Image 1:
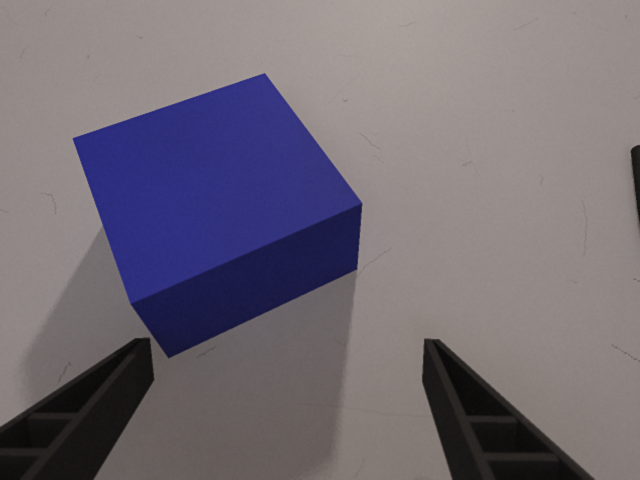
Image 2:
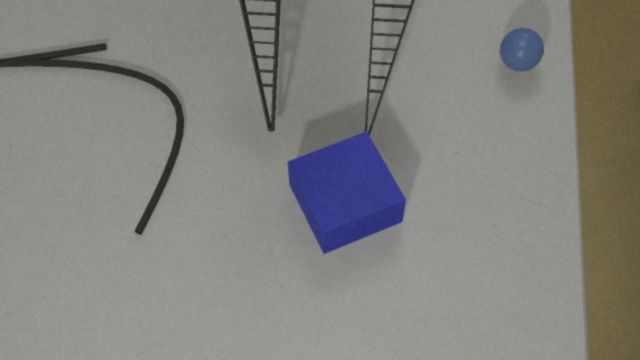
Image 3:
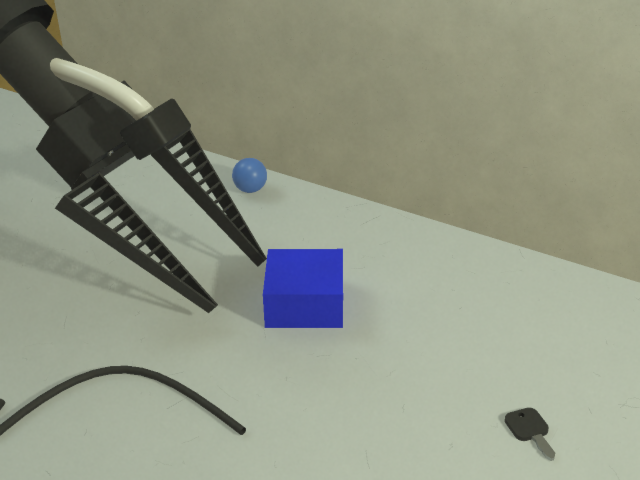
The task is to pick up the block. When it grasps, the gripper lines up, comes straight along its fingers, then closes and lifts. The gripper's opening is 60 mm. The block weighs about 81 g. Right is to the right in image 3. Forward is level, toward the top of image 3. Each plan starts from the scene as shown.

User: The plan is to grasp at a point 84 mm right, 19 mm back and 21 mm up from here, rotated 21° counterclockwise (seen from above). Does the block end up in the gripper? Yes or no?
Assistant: No

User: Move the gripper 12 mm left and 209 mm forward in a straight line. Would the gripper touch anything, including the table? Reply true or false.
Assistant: true

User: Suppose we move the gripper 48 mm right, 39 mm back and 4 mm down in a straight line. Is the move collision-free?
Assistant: No
